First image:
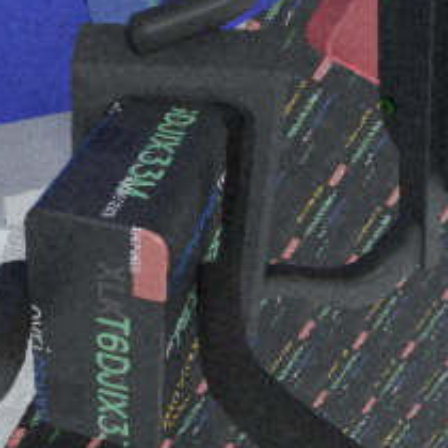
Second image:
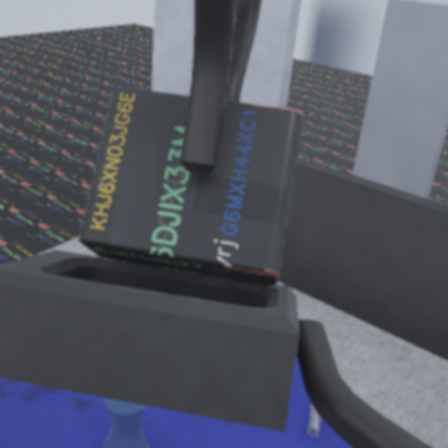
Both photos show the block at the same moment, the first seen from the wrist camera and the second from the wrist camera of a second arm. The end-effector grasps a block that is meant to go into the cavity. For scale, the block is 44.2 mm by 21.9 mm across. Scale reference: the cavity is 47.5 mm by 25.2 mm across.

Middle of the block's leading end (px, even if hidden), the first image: [166, 208]
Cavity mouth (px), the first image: [173, 210]
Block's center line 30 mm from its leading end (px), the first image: [110, 311]
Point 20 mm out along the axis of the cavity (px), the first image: [174, 278]
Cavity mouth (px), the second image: [164, 279]
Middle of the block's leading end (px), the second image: [181, 265]
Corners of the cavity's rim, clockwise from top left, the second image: [41, 271], [83, 257], [271, 286], [267, 307]
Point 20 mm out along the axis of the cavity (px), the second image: [175, 191]
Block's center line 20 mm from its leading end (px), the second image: [196, 181]
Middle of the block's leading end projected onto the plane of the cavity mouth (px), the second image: [179, 280]
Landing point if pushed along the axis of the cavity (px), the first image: [166, 197]

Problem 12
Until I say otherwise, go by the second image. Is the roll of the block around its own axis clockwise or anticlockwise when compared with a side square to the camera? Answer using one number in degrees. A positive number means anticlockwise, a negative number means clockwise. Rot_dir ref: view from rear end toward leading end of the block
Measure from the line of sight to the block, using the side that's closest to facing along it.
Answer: -8

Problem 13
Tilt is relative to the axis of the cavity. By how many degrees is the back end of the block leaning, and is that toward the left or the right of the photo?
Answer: 3°, toward the right.

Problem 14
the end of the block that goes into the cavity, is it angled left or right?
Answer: left

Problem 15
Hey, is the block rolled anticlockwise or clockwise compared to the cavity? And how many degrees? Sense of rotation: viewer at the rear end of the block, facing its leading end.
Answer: Anticlockwise, 1°

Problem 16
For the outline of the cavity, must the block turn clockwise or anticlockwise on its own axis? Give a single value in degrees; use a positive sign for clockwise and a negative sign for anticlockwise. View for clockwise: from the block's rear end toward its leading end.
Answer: 1

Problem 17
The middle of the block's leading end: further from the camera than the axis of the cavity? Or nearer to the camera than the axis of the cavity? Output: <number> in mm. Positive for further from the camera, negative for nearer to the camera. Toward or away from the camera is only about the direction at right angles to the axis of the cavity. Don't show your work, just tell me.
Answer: 1.0

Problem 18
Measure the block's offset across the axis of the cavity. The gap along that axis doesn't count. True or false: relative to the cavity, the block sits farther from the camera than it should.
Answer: True

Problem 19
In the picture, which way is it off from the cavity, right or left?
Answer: right

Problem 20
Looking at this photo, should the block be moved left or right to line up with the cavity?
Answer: It should be moved left.

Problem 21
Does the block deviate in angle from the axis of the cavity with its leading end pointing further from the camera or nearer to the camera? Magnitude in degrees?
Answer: Nearer, 17°

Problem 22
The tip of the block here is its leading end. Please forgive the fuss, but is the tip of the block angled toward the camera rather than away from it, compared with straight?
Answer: Yes

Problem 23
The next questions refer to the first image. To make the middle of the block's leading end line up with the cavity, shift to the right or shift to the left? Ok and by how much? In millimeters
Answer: Right, 1.4 mm

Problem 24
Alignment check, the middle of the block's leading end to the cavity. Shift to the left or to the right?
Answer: Right
